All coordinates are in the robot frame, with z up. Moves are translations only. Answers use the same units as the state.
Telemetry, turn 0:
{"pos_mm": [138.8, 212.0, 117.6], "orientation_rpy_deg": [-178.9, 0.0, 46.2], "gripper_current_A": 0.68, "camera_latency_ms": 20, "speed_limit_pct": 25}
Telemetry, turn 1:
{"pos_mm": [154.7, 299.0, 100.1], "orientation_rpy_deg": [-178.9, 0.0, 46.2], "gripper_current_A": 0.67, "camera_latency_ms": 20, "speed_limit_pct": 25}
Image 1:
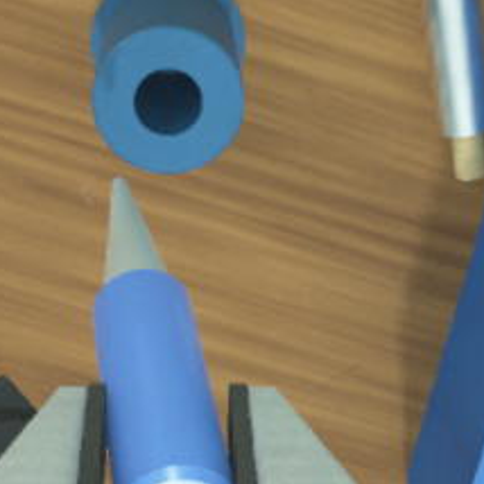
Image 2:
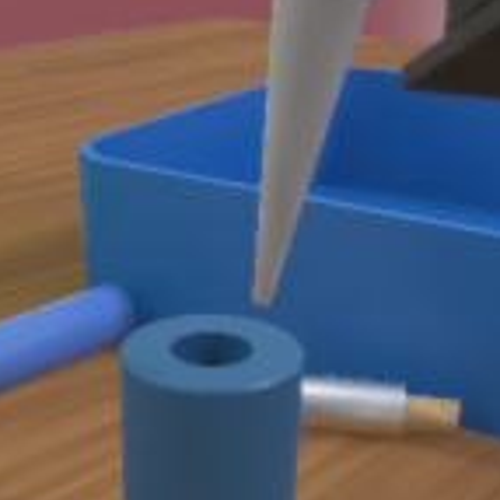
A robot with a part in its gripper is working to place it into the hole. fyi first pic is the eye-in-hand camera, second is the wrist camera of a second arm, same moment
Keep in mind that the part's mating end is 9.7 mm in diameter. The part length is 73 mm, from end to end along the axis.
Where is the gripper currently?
[154.7, 299.0, 100.1]
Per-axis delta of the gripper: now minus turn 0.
[15.9, 87.0, -17.5]
